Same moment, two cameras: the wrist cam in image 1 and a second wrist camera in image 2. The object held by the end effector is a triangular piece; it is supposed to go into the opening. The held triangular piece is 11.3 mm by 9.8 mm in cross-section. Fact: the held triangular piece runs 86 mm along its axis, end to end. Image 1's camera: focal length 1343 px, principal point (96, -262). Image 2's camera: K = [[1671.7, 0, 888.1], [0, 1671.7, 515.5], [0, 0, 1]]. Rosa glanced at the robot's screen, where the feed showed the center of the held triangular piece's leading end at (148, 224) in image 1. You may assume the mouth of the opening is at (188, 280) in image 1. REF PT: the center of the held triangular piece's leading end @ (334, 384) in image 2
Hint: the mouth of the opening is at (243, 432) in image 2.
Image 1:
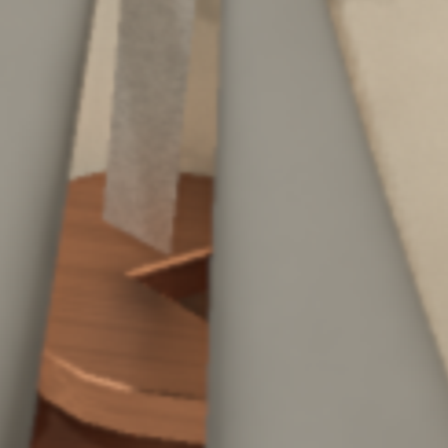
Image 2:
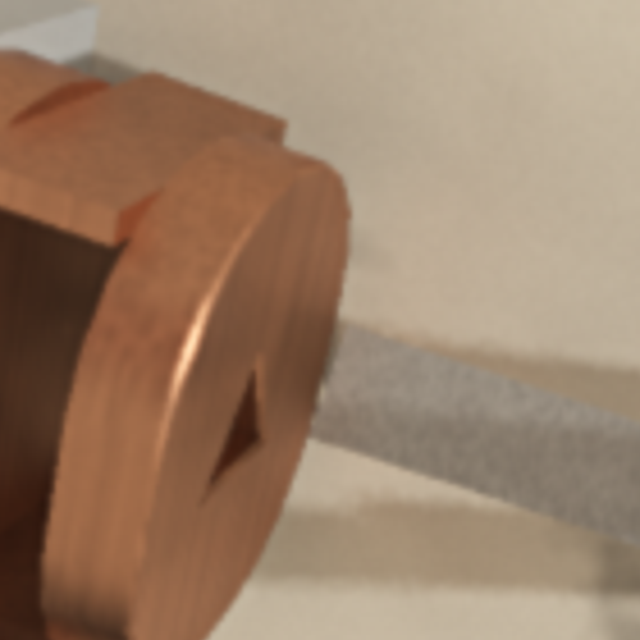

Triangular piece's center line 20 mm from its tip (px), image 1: (159, 108)
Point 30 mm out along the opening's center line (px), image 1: (208, 111)
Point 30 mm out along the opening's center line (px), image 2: (546, 539)
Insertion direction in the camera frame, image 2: [-0.94, -0.34, -0.09]
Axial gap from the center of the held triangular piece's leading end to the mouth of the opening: 6 mm
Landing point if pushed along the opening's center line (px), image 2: (269, 361)
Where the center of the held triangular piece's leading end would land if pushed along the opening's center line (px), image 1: (145, 258)
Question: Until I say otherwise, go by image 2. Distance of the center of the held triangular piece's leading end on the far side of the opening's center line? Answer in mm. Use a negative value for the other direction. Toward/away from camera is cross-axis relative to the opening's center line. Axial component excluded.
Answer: 0
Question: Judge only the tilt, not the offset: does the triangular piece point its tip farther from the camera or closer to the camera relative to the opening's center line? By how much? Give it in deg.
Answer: 2 degrees closer
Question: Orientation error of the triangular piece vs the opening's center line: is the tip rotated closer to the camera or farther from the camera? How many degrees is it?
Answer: 2 degrees closer
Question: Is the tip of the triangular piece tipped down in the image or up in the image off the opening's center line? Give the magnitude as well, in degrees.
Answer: 1 degree down
